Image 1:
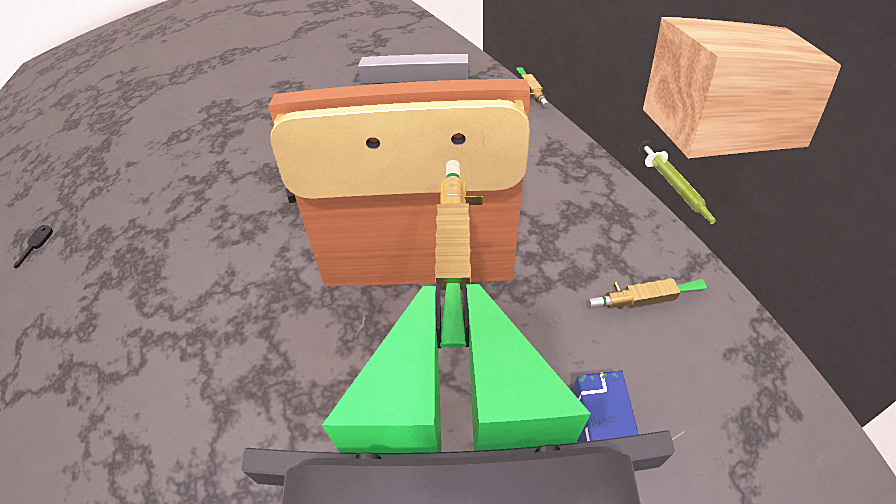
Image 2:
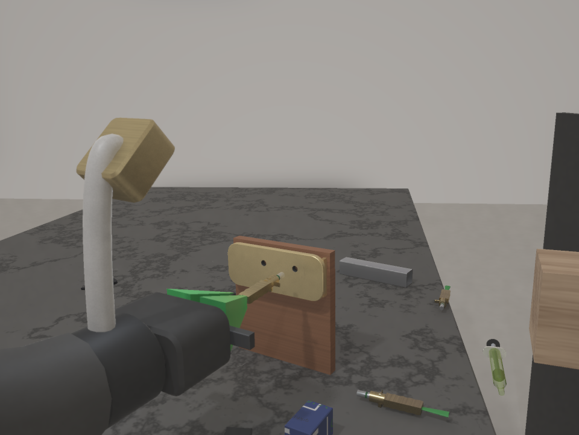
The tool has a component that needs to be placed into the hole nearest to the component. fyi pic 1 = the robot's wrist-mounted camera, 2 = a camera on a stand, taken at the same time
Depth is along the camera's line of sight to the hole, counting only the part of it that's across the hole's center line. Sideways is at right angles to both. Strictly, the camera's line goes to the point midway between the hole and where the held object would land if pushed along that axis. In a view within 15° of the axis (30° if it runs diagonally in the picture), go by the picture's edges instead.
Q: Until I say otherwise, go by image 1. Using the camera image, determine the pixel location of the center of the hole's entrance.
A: [458, 139]
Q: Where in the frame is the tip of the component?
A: [452, 164]
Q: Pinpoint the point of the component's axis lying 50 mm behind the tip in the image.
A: [453, 280]
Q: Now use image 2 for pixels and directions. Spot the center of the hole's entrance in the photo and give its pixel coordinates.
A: [294, 268]
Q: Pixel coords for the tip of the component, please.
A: [282, 274]
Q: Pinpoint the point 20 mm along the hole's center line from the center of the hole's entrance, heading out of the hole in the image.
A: [282, 276]
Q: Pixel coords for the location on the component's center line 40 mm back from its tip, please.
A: [253, 293]
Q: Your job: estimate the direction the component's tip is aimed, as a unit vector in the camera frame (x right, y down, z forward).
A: [0.55, -0.27, 0.79]
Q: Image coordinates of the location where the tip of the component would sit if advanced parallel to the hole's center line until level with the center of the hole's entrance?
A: [292, 269]
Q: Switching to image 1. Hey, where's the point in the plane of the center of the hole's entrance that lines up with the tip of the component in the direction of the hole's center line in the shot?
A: [451, 140]
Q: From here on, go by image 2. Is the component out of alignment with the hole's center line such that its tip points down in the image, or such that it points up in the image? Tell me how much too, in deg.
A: up, 2 degrees
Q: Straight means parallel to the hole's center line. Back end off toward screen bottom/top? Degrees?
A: Toward screen bottom, 2°
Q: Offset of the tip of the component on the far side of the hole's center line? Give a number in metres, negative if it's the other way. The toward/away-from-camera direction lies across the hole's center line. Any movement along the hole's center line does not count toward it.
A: +0.0025
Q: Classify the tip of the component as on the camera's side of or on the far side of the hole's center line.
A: far side
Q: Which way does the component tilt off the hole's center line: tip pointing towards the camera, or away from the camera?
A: towards
